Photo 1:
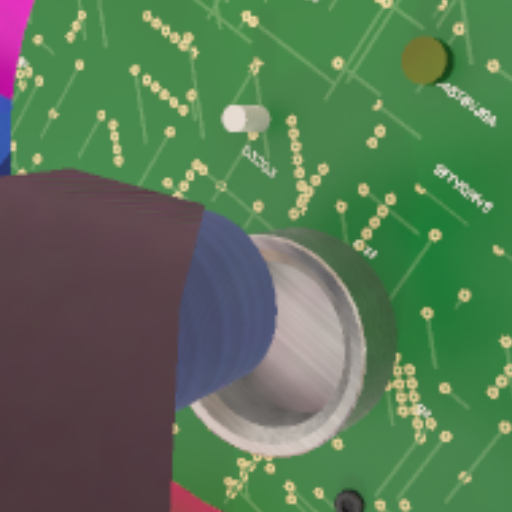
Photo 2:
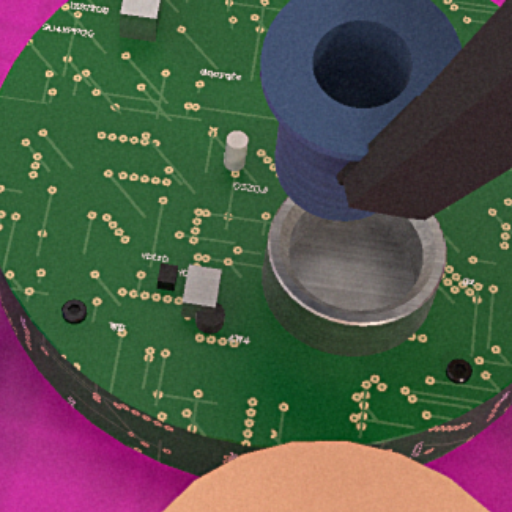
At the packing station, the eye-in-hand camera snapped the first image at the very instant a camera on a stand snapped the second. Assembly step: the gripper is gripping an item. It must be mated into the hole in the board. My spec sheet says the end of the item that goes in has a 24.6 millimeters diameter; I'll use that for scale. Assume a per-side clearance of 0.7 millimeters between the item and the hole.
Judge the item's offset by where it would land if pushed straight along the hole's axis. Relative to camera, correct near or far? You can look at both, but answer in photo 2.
Near

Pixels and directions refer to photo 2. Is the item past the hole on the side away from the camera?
Yes

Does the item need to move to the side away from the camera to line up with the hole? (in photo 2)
No

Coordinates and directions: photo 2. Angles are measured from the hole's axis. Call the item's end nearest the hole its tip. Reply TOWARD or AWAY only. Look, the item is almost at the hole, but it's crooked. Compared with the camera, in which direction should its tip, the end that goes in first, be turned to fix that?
TOWARD

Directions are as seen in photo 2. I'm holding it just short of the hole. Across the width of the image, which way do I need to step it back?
To the right.
